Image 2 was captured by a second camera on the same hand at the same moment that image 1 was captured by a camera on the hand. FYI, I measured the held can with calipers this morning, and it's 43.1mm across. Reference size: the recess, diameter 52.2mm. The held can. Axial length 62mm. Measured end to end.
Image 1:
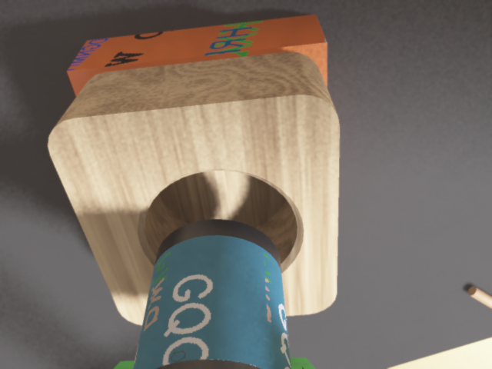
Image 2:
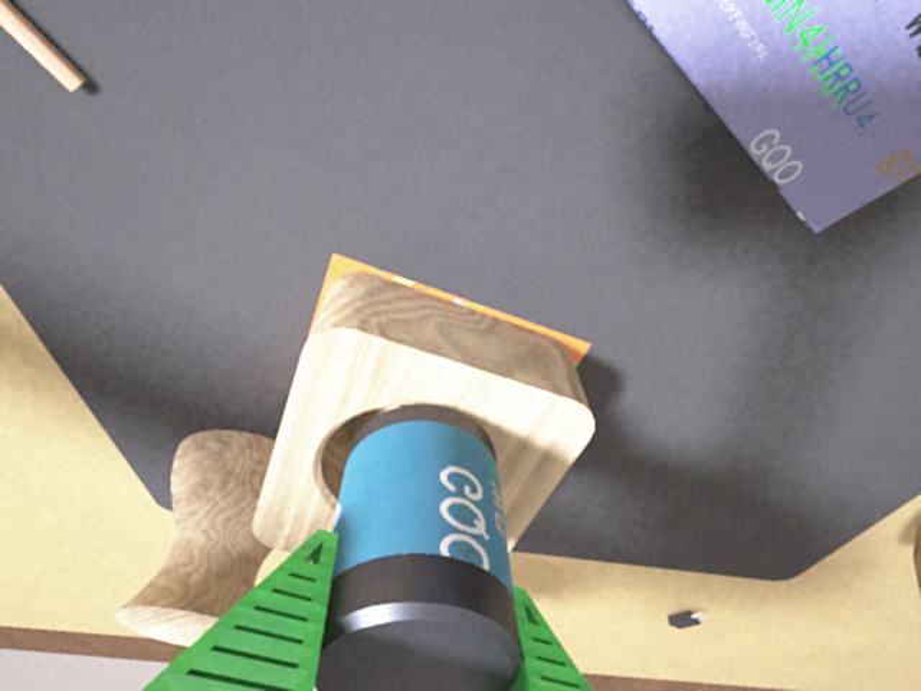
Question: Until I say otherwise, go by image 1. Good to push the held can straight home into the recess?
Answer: Not yet. Shift the held can 10 mm toward the camera. Then push it straight in.
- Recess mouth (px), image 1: (221, 237)
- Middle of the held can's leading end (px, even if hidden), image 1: (218, 260)
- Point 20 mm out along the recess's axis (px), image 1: (218, 282)
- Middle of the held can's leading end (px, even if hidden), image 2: (423, 457)
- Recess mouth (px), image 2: (405, 476)
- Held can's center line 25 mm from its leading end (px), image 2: (420, 525)
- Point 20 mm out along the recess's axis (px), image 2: (400, 530)
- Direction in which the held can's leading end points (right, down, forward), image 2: [-0.03, -0.51, 0.86]
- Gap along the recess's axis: 1 mm
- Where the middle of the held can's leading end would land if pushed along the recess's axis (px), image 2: (423, 455)
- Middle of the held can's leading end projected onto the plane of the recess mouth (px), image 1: (218, 258)
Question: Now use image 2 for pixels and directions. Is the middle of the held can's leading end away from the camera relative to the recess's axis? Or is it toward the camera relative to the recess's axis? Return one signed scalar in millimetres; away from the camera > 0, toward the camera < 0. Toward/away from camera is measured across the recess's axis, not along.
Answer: -9
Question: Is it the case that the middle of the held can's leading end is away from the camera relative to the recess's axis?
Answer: No
